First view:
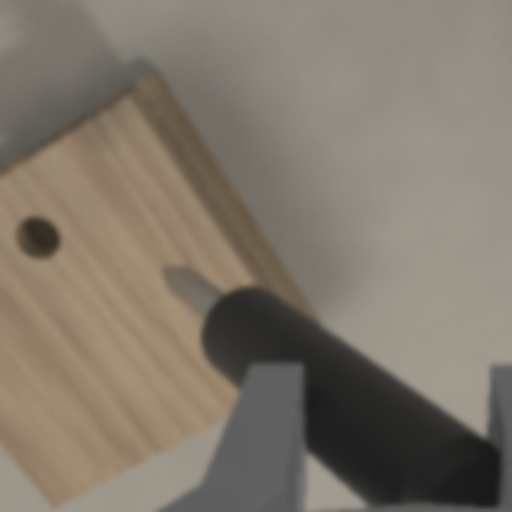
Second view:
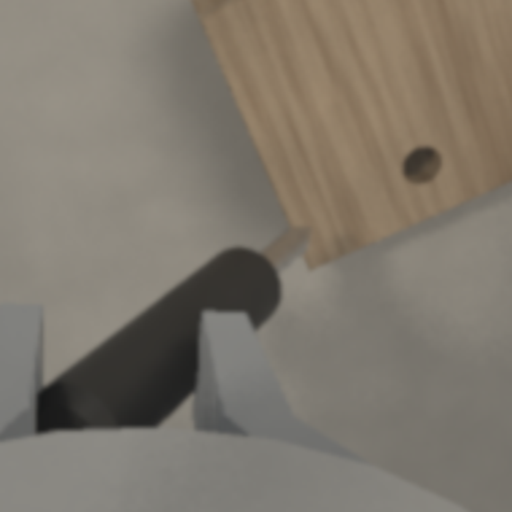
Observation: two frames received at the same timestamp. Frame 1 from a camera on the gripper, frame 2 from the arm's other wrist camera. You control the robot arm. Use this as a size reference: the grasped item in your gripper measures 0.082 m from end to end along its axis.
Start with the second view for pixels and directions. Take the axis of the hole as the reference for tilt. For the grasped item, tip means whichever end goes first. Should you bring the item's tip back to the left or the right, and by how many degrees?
The left, 31°

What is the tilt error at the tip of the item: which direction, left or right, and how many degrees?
Right, 31°

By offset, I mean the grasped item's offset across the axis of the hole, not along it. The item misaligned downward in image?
Yes

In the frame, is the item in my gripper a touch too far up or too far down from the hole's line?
down

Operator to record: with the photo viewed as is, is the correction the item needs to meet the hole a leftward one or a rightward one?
Rightward

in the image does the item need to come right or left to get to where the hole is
right
